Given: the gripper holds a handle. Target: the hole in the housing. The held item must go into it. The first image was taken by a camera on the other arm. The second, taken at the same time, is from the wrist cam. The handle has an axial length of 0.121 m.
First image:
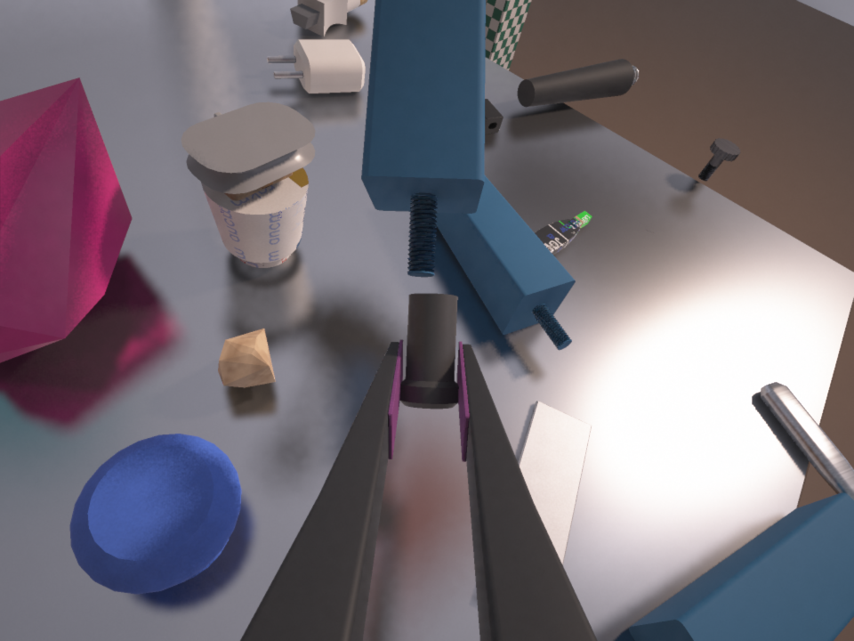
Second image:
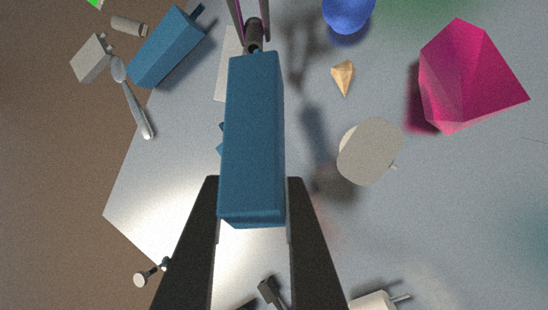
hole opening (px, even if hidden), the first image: (433, 296)
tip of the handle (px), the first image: (420, 275)
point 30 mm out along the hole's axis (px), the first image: (437, 190)
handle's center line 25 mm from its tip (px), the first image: (424, 187)
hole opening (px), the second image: (253, 49)
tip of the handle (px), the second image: (258, 53)
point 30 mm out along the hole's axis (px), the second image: (252, 77)
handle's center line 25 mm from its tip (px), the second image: (257, 76)
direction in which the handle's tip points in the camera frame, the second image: [-0.02, -0.85, 0.52]
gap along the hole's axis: 5.7 mm
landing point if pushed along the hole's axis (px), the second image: (258, 48)
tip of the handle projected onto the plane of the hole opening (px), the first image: (420, 295)
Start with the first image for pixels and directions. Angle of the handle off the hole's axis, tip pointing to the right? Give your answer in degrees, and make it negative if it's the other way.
0
